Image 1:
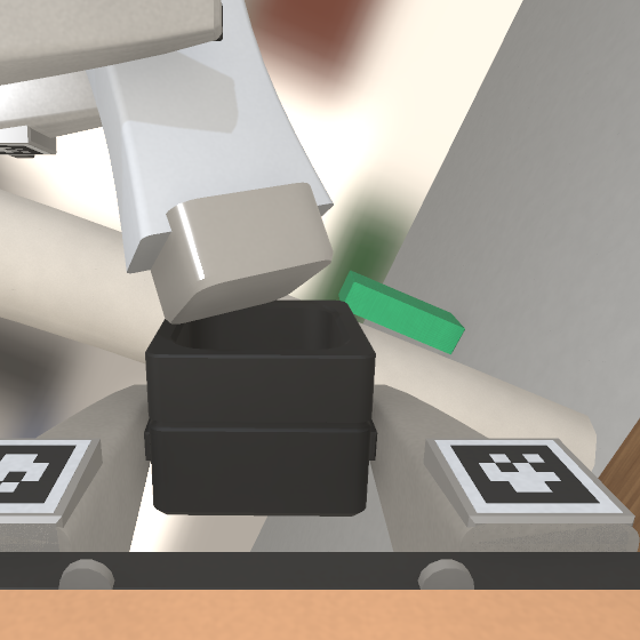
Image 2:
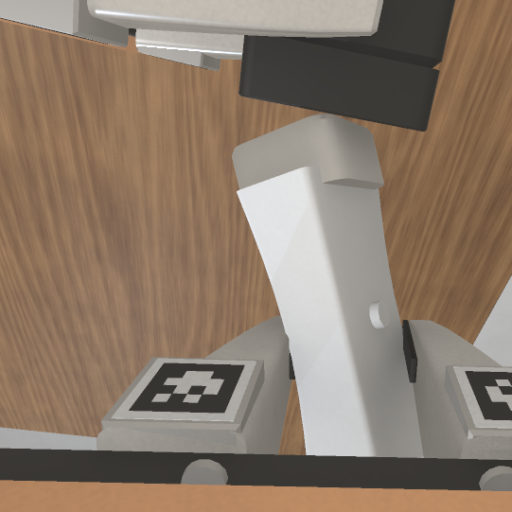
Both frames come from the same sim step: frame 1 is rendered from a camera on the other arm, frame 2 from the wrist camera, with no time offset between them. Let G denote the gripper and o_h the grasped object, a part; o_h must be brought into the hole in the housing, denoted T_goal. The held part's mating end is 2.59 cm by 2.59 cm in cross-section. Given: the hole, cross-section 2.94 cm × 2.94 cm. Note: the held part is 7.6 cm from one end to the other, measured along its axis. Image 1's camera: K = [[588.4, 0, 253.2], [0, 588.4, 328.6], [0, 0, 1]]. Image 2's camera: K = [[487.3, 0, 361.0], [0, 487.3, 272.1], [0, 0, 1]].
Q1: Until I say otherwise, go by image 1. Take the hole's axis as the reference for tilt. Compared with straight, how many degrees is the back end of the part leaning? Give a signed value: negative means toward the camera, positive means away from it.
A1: +25°
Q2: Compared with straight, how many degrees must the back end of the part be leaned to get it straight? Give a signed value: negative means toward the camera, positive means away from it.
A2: -25°
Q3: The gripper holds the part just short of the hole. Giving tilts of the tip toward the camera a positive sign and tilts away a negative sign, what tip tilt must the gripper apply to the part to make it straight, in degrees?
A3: -25°
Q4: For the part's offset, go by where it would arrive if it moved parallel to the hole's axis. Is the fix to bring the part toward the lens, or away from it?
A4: Away from the lens, 6.3 mm.
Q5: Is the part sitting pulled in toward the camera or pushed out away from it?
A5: Pulled in toward the camera, 6.3 mm.
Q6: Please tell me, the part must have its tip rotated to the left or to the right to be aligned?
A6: To the left.
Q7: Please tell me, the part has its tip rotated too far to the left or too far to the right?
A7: Too far to the right.
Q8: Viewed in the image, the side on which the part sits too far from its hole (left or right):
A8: Left
